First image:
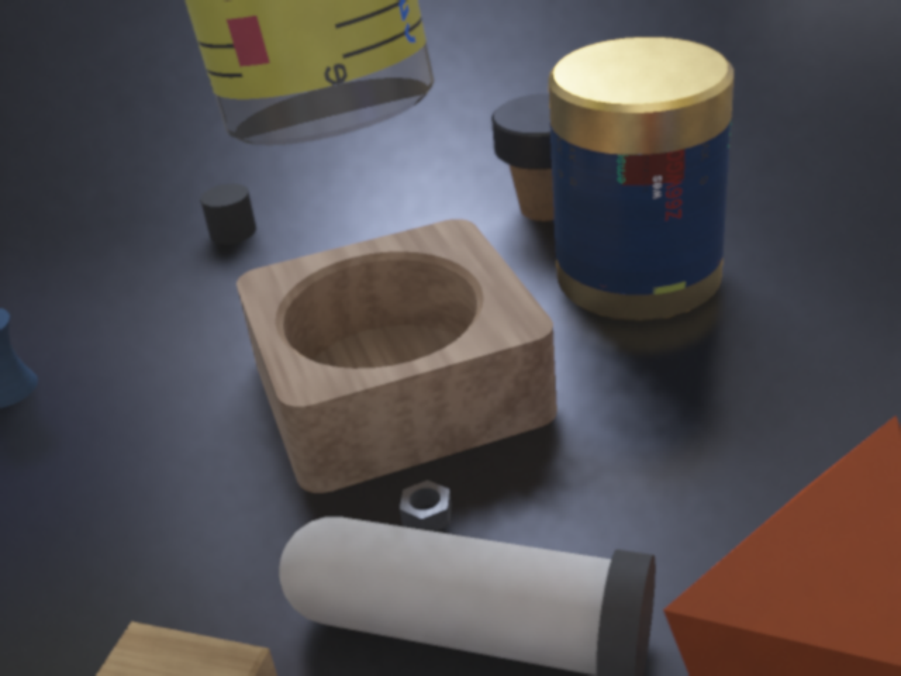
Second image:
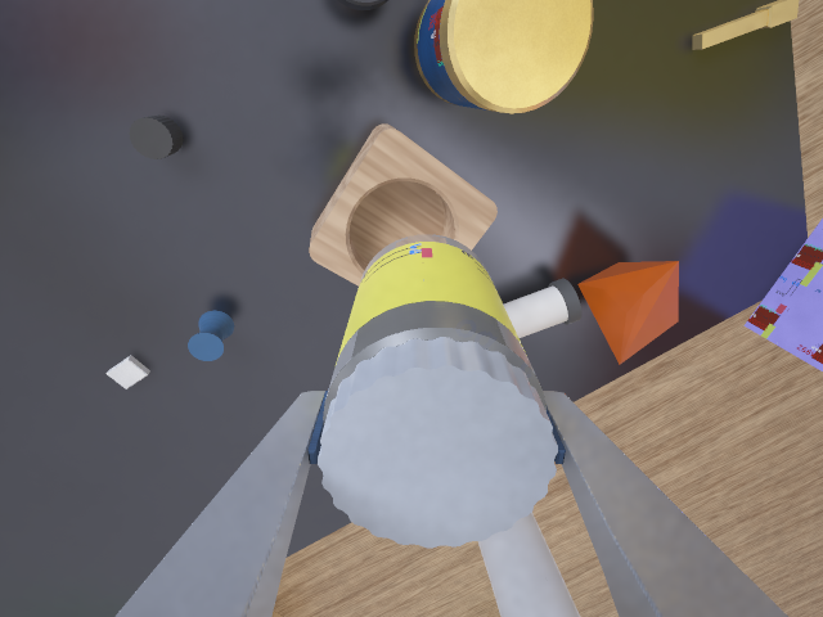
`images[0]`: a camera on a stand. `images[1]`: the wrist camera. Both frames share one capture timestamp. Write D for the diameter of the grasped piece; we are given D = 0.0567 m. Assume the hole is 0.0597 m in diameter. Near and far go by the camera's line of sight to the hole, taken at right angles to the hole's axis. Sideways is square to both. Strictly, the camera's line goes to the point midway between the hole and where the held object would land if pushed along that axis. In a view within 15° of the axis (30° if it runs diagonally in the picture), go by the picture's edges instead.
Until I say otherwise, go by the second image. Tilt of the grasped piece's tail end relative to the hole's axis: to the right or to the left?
Left
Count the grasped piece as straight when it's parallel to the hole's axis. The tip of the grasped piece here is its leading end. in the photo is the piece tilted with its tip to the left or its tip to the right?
right
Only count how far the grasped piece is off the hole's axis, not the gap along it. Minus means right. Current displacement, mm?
2.6 mm
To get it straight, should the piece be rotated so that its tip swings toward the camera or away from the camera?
Toward the camera
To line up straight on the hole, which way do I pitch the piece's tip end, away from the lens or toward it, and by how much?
Toward the lens, 6°
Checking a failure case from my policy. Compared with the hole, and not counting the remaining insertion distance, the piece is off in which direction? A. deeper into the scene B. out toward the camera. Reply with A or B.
A
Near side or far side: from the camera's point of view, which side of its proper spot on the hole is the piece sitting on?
Far side
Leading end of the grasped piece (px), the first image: (331, 109)
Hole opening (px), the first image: (379, 305)
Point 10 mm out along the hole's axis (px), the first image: (374, 277)
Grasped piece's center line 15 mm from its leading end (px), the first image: (317, 53)
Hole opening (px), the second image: (403, 236)
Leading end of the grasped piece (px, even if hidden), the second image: (425, 297)
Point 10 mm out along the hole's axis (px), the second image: (406, 242)
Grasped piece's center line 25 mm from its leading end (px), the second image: (427, 324)
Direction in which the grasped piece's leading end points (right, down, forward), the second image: [0.00, -0.42, 0.91]
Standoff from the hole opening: 0.0662 m
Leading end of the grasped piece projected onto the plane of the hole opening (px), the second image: (403, 247)
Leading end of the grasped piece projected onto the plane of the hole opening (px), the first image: (366, 315)
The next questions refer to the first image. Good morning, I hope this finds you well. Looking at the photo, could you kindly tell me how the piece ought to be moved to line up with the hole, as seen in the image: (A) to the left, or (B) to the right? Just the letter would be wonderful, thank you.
B
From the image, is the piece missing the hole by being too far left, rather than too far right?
Yes
